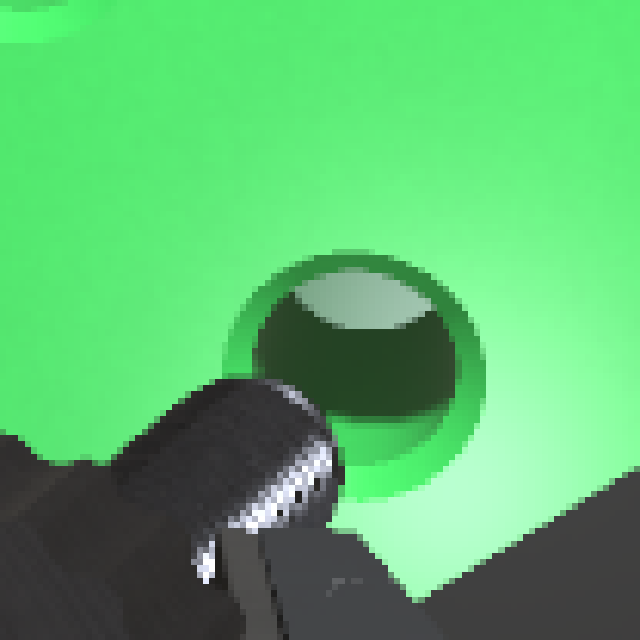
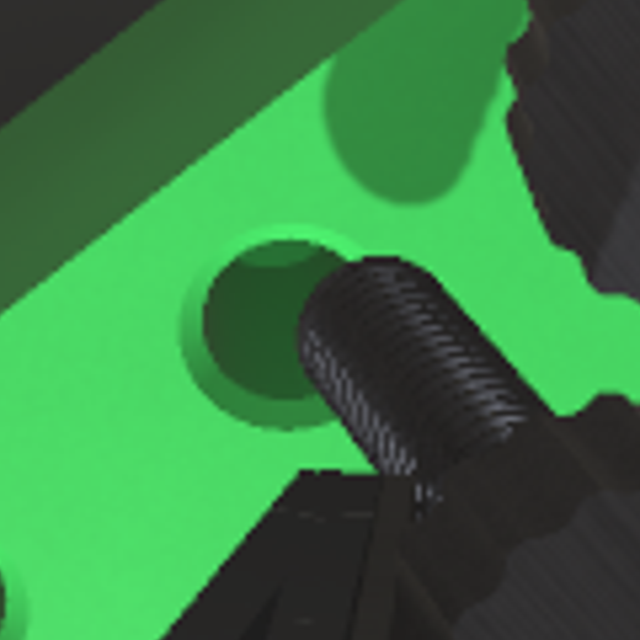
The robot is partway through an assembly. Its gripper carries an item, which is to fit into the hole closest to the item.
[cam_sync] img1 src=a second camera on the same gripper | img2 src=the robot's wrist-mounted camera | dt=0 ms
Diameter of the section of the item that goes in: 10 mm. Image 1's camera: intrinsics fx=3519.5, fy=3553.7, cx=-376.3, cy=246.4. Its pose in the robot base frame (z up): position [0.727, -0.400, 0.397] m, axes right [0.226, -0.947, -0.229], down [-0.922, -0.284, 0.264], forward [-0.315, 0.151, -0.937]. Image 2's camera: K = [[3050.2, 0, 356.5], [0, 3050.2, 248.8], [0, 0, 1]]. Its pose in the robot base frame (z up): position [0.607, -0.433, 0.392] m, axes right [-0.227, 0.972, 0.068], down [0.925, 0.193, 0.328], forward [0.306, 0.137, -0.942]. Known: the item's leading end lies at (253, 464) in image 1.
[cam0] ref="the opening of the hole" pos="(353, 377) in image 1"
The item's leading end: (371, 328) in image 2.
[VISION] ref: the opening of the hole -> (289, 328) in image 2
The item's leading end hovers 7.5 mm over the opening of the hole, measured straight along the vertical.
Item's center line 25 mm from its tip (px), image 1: (97, 611)
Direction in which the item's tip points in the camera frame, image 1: [0.44, -0.21, 0.87]
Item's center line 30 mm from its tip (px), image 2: (543, 544)
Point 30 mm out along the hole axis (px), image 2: (315, 527)
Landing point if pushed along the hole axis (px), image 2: (363, 286)
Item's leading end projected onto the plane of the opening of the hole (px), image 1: (262, 419)

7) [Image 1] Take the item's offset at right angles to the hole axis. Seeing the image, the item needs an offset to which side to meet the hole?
The right

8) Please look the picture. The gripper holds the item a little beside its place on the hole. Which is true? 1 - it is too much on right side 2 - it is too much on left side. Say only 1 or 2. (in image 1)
2

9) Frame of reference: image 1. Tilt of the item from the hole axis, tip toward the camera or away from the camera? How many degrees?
Away, 1°

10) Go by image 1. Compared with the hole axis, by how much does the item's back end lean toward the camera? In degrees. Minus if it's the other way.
1

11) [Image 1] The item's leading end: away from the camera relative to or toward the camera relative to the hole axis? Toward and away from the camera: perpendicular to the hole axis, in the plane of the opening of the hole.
Away

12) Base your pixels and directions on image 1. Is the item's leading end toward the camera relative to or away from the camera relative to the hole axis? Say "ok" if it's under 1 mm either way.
Away

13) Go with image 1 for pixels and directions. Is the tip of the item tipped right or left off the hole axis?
Right

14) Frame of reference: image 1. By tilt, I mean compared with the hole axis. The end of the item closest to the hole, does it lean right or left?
It leans right.
